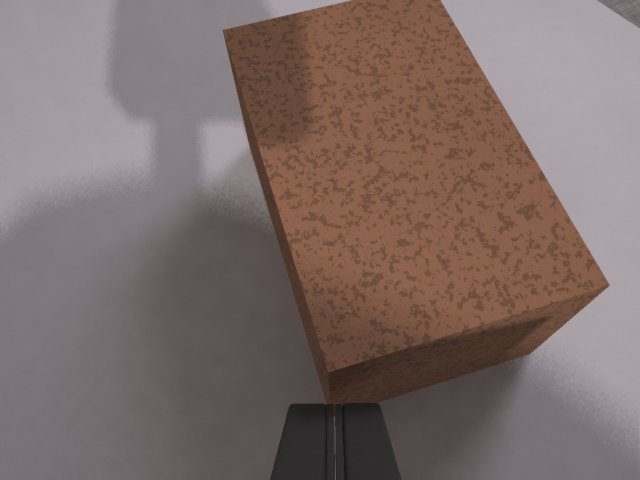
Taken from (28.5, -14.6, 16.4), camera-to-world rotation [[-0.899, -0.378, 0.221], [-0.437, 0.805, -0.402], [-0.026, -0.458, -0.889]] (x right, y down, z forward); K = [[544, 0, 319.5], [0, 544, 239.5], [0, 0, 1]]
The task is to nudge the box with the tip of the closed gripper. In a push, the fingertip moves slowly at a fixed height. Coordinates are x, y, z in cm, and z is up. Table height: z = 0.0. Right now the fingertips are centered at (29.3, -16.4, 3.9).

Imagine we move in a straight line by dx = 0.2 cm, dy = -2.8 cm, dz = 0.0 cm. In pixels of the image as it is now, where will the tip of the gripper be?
(376, 310)

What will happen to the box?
It slides along with almost no turn.
